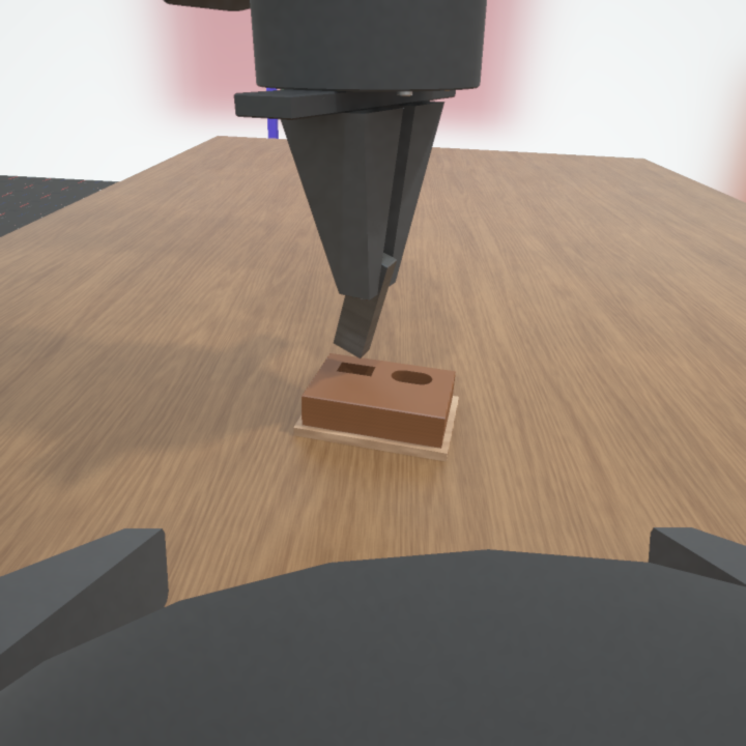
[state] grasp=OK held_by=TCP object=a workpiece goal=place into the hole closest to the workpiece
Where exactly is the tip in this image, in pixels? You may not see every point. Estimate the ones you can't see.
(351, 347)

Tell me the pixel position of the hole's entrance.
(356, 369)

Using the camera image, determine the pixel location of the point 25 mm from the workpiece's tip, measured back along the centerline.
(363, 302)

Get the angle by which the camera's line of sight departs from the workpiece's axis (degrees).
49.7°

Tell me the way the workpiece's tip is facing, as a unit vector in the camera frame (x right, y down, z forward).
[-0.23, 0.71, 0.67]

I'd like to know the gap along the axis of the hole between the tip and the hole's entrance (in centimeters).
0.94 cm

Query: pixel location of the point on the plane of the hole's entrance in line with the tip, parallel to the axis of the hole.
(350, 366)

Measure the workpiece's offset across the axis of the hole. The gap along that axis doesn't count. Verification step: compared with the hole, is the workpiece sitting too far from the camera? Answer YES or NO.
YES

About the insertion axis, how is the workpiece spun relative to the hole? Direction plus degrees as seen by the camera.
CW 15.0°

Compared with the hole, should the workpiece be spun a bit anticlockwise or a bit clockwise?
anticlockwise

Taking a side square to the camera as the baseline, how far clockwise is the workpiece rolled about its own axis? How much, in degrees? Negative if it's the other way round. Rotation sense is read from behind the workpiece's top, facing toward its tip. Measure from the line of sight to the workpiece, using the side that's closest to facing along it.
+21.3

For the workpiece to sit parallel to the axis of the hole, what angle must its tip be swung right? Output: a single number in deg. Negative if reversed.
+10.6

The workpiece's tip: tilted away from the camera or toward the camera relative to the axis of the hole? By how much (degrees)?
away, 15.0°

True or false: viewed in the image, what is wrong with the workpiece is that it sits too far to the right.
False

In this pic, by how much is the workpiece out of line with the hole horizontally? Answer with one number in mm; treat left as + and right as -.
+2.6 mm

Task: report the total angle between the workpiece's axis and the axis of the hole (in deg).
18.2°
